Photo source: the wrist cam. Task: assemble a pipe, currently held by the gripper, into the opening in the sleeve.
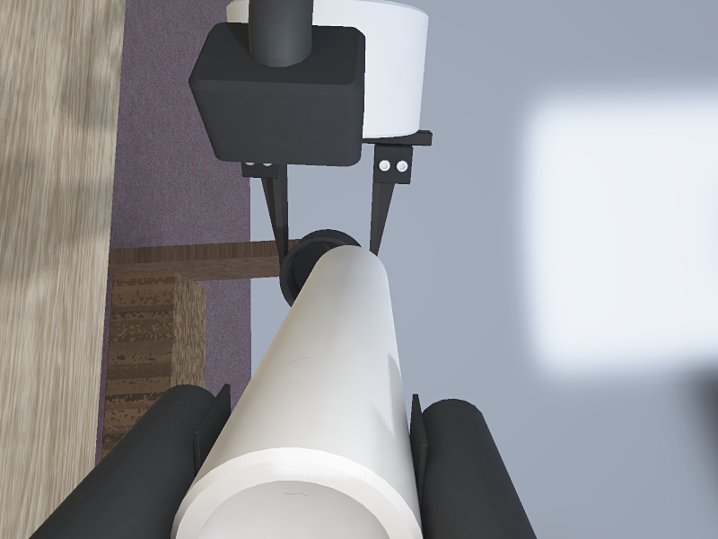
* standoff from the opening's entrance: 22 mm
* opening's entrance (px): (323, 280)
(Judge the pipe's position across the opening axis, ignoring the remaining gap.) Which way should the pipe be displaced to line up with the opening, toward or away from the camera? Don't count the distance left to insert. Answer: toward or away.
away
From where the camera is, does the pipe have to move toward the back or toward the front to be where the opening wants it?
back
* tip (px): (349, 283)
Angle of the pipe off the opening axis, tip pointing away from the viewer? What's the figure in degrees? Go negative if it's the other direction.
0
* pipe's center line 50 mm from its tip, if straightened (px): (340, 324)
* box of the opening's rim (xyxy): [286, 243, 360, 315]
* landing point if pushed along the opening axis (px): (351, 271)
